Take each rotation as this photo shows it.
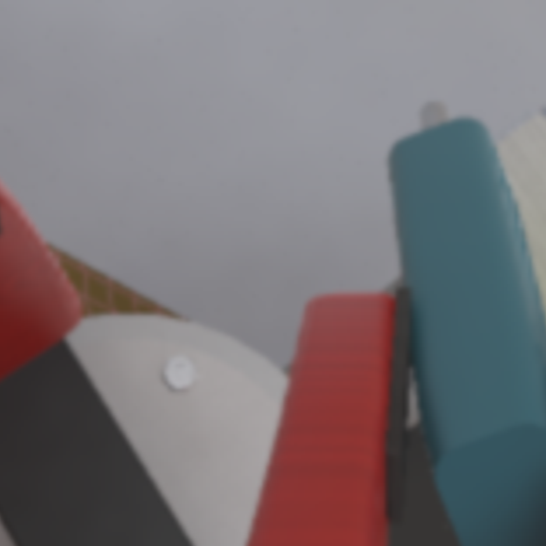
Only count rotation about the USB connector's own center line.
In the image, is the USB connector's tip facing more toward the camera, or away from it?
Away

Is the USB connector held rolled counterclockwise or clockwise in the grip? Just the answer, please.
Counterclockwise

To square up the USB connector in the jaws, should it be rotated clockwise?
Yes
